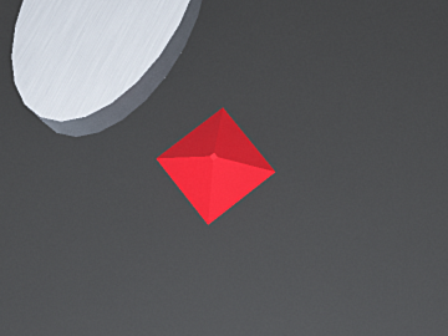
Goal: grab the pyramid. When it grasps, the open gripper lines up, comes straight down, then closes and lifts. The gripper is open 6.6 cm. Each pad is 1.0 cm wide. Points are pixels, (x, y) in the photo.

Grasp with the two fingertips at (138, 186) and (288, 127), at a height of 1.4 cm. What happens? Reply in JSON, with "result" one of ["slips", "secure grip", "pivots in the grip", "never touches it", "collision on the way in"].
{"result": "slips"}
